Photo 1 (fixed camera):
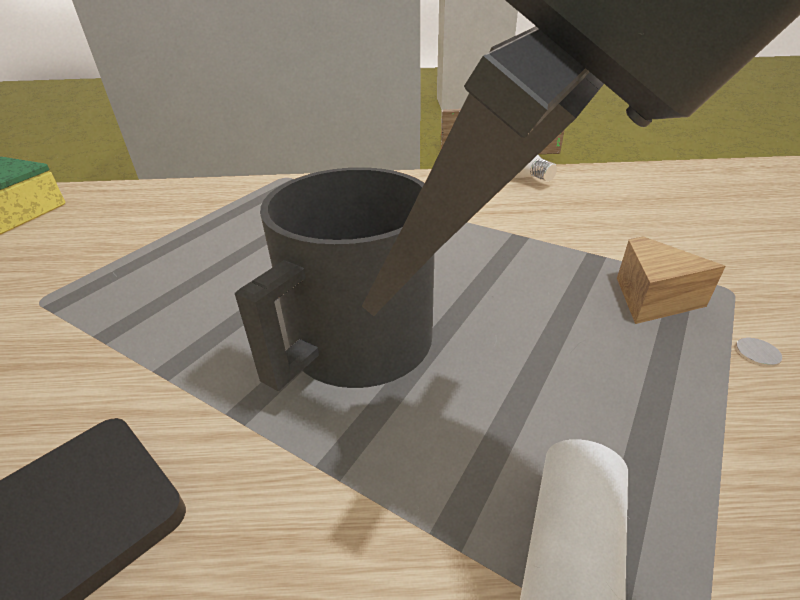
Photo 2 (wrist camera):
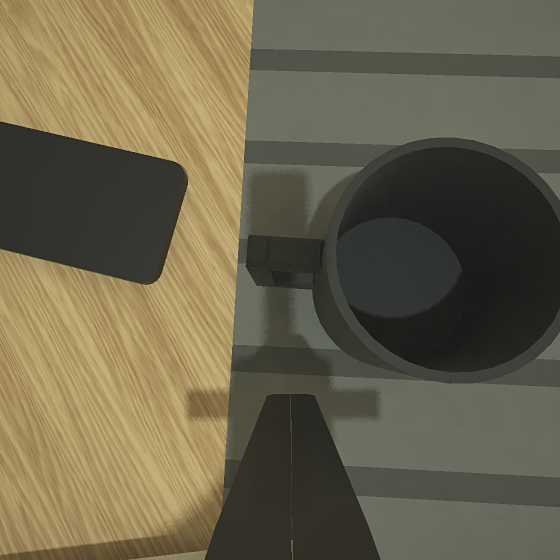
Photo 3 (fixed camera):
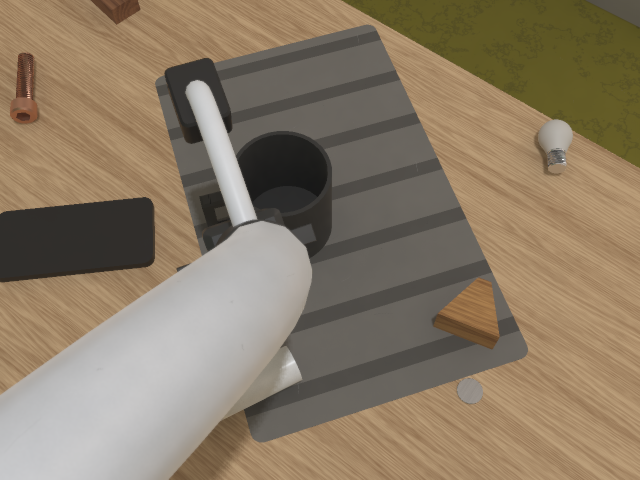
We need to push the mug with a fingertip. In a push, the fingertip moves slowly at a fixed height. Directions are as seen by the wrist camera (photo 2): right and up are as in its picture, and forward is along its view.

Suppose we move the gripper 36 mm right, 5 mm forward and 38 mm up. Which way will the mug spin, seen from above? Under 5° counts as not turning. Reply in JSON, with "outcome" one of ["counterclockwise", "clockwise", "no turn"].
{"outcome": "no turn"}

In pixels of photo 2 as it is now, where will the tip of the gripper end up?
[394, 285]
